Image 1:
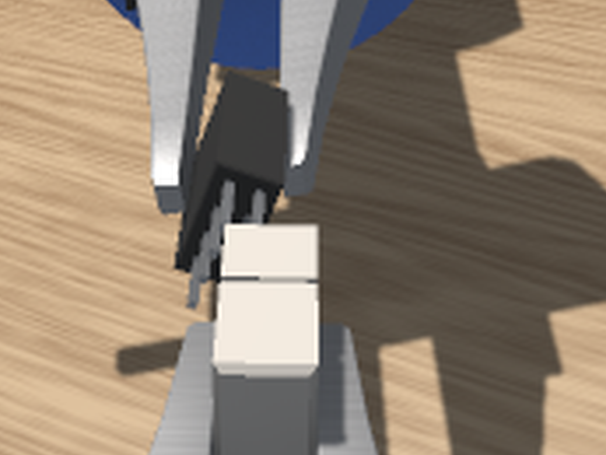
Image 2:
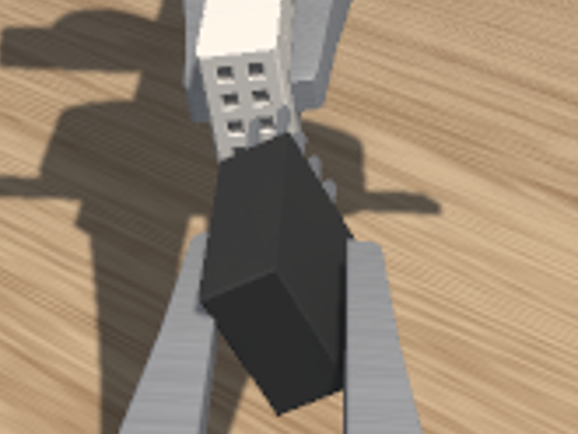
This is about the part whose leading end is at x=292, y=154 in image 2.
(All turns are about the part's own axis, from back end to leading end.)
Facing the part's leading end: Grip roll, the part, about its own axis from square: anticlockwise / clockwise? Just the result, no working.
clockwise
